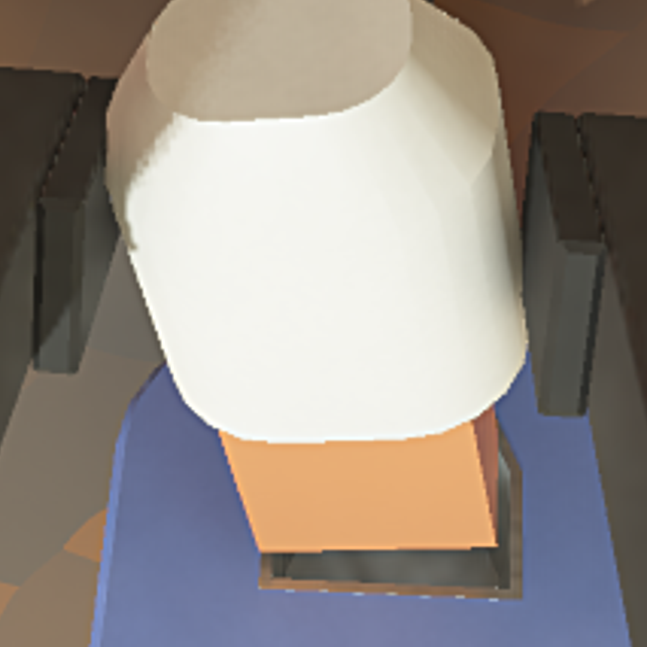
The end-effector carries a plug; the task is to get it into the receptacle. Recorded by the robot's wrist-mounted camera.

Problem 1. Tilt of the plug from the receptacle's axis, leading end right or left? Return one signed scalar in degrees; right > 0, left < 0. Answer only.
+8
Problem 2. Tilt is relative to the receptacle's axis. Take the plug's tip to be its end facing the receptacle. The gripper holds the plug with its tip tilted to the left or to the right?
The tip is tilted to the right.
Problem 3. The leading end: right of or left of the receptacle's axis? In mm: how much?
0.7 mm left
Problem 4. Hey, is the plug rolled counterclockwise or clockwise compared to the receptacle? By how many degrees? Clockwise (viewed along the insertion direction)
1° clockwise
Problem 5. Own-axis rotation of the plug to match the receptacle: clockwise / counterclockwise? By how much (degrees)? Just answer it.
1° counterclockwise
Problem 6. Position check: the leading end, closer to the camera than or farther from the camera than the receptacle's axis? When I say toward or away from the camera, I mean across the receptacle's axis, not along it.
farther
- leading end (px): x=382, y=455
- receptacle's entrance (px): x=393, y=487
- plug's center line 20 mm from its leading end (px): x=334, y=263
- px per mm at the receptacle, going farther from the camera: 13.1
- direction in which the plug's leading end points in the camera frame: [0.20, 0.65, 0.73]
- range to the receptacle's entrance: 14.8 cm
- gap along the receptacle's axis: 2.5 mm
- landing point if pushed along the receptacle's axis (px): x=382, y=477
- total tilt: 8°
